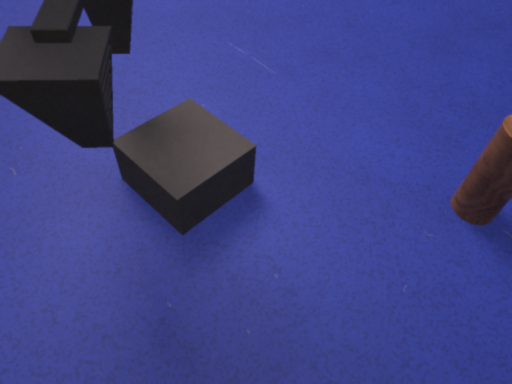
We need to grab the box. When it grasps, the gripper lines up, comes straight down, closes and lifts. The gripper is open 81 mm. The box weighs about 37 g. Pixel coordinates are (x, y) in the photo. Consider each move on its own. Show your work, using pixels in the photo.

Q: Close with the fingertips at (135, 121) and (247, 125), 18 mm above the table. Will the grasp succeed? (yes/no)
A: Way in: clear.
The fingers overlap it by 18 mm from their tips.
They meet a corner or a slope.
That's too steep for friction to hold.
Answer: no

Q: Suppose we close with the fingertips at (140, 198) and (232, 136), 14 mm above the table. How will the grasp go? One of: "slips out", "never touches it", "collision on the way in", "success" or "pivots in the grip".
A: Way in: clear.
The fingers overlap it by 22 mm from their tips.
Width at the pads: 63 mm
Once gripped, the pads press on it head-on.
Weight: about 37 g
Center of mass: (186, 163), 0 mm horizontally from the middle of where it's gripped
The pads can hold that.
Answer: success

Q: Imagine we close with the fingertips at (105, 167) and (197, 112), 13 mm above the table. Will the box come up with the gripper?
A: Way in: clear.
The fingers overlap it by 23 mm from their tips.
Width at the pads: 63 mm
Once gripped, the pads press on it head-on.
Weight: about 37 g
Center of mass: (186, 163), 32 mm horizontally from the middle of where it's gripped
The pads can hold that.
Answer: Yes.
